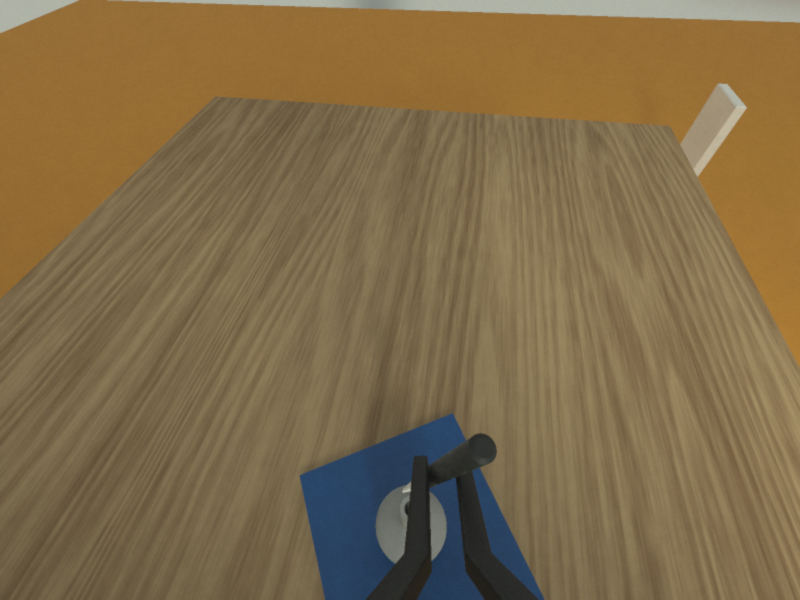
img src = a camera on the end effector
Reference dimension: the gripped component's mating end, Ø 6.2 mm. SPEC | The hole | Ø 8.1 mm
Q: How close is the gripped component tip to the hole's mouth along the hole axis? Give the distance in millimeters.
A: Unclear when looking along the axis: about 21 to 45 mm. A side view would help.
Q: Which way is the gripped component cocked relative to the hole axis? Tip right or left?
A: left
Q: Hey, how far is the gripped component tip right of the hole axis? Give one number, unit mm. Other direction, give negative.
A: -4.2
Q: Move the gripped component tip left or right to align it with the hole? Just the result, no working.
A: right
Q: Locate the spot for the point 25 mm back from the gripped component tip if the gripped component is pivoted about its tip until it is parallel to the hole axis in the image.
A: [402, 479]
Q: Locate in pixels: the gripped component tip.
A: [403, 490]
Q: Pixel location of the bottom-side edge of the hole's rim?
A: [411, 517]
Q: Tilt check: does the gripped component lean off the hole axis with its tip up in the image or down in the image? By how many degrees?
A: 6 deg up
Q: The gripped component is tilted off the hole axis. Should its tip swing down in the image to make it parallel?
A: yes
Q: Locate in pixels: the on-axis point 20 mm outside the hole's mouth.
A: [412, 502]
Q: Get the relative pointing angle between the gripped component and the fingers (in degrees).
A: 59
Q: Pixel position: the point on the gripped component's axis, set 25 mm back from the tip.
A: [412, 486]
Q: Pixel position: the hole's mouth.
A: [411, 508]
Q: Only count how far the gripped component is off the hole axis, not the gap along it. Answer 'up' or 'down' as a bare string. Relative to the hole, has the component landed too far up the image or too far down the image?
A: up
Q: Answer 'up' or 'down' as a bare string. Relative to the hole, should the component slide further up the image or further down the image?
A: down
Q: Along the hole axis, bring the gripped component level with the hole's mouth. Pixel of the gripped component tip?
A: [404, 503]
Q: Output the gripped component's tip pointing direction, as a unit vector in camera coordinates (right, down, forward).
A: [-0.14, 0.52, 0.84]
